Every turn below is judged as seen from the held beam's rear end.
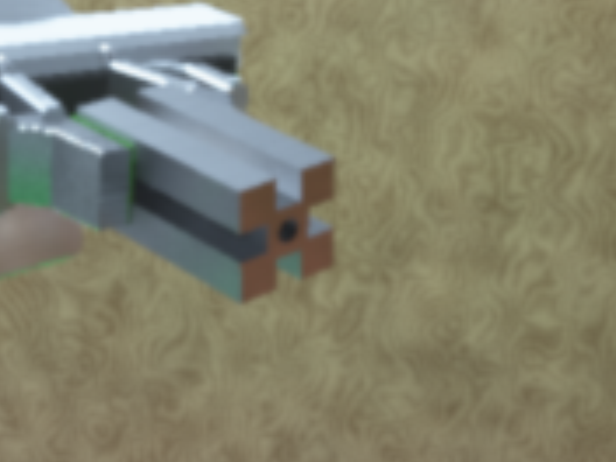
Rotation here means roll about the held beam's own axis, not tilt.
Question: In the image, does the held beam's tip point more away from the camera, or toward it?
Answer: toward
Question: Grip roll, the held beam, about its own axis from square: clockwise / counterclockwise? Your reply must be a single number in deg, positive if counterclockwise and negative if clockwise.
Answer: -7
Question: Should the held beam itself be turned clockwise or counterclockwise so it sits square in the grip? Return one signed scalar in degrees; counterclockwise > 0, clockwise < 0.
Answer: 7
